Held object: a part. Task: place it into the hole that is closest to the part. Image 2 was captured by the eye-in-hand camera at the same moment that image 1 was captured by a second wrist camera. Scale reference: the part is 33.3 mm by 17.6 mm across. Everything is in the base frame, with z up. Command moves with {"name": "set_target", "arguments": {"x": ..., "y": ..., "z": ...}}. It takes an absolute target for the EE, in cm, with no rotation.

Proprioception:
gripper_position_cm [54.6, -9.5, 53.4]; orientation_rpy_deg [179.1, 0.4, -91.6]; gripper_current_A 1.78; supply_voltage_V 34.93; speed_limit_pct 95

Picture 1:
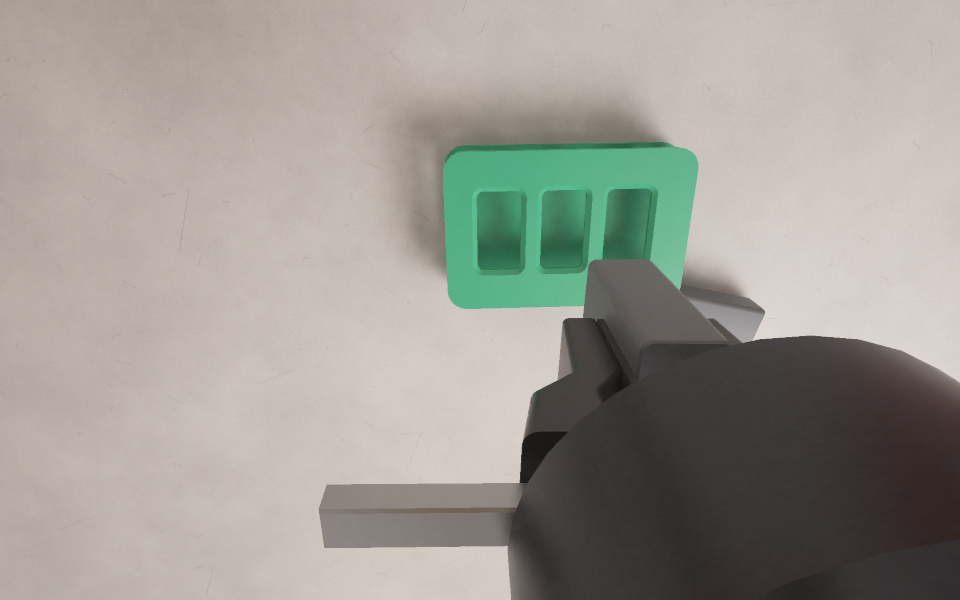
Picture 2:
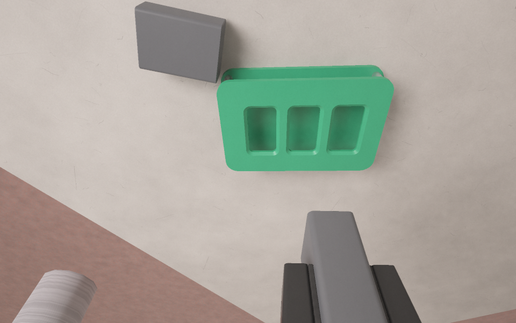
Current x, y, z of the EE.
[54.6, -9.5, 53.4]
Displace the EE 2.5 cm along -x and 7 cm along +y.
{"name": "set_target", "arguments": {"x": 52.1, "y": -2.5, "z": 53.4}}
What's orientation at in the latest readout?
[179.1, 0.4, -91.6]
